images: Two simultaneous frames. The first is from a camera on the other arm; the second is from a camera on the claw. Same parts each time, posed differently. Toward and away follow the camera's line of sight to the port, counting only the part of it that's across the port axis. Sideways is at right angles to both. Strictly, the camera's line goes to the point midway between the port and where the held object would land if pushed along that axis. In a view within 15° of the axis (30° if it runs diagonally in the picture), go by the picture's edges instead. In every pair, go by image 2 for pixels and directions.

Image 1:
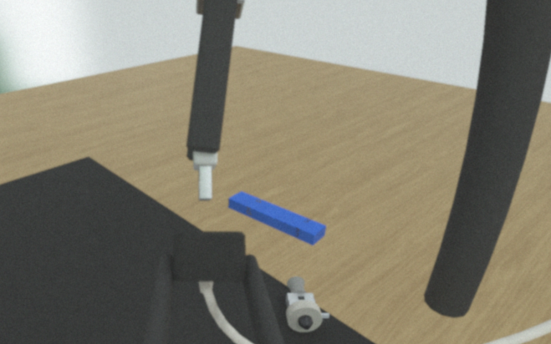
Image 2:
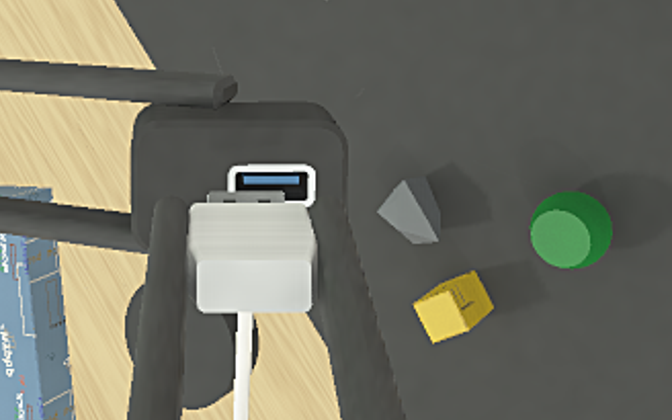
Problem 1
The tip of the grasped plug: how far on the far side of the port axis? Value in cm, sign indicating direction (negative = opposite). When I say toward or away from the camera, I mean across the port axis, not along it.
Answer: -0.20
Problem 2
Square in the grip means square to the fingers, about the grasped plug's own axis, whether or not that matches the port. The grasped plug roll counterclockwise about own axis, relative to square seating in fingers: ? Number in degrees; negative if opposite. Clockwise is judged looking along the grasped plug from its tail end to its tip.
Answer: 0.0
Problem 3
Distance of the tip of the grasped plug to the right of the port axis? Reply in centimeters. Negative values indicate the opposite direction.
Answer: -0.50

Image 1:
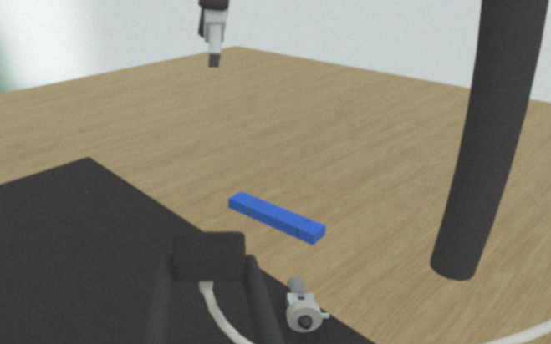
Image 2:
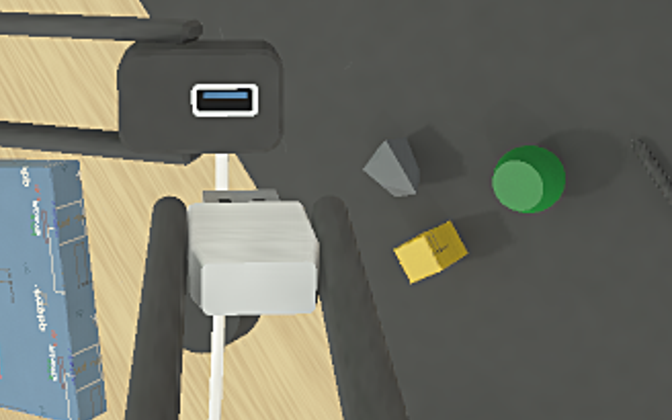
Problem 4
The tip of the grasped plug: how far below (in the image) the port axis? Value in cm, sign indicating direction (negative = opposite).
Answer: 0.33
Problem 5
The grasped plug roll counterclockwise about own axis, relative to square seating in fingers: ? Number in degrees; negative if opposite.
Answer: 0.0
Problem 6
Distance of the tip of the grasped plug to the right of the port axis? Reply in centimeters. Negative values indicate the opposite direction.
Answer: 0.09

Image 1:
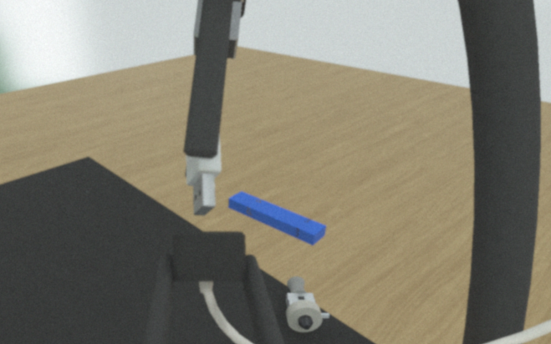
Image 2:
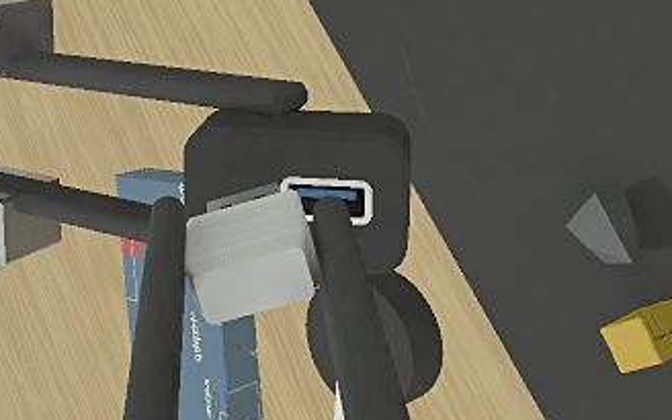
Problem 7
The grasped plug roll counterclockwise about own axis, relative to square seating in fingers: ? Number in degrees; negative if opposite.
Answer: 16.3
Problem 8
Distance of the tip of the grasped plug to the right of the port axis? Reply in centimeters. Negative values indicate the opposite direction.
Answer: -1.15
